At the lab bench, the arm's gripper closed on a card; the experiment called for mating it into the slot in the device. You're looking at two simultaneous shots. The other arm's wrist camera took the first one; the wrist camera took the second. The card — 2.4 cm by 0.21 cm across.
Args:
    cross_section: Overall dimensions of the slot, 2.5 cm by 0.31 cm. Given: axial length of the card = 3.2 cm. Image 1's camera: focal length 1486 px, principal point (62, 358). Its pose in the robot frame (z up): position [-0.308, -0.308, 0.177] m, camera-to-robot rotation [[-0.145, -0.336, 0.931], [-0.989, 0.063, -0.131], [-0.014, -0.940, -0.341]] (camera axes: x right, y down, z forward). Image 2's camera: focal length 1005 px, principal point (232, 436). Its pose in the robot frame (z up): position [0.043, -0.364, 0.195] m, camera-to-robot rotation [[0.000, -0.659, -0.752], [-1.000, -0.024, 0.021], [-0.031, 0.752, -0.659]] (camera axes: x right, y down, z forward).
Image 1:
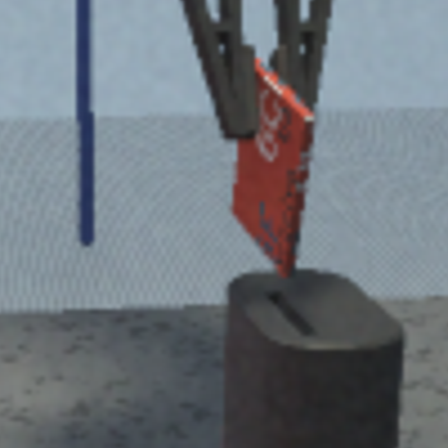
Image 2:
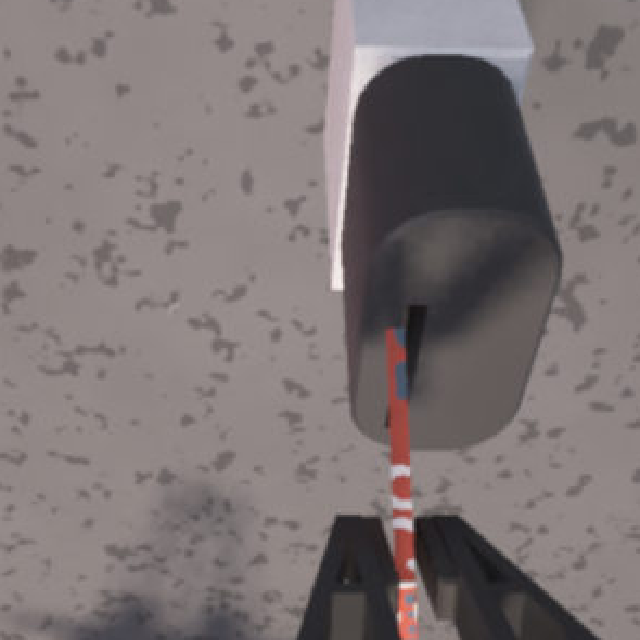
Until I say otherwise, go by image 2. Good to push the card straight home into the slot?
Not yet. Swing the card's rear end 4 degrees right and 16 degrees to the near side, pivoting on its leading end. Roll it 10 degrees clockwise, as seen from its rear end. Move the card 1.0 mm right and 10.0 mm to the far side. Then guide it straight in.
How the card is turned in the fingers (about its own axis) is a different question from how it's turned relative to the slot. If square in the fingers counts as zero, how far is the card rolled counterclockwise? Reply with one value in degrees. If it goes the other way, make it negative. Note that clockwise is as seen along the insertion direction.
10
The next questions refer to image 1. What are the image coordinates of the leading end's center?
(261, 243)
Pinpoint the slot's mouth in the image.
(290, 312)
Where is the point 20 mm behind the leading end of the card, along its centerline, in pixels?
(273, 147)
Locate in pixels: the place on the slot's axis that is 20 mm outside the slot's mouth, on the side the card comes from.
(294, 205)
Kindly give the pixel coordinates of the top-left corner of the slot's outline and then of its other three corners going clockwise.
(263, 293), (279, 292), (319, 334), (302, 335)
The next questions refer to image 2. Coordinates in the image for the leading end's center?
(398, 375)
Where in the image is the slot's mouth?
(405, 370)
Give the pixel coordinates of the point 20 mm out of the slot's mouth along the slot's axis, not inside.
(417, 478)
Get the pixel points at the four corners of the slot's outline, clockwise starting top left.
(405, 304), (428, 304), (404, 428), (384, 427)
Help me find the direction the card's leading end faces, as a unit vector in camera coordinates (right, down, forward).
[0.03, -0.91, 0.42]
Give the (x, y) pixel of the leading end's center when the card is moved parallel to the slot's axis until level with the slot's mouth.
(392, 320)
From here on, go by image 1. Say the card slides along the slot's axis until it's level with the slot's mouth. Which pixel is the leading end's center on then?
(259, 298)
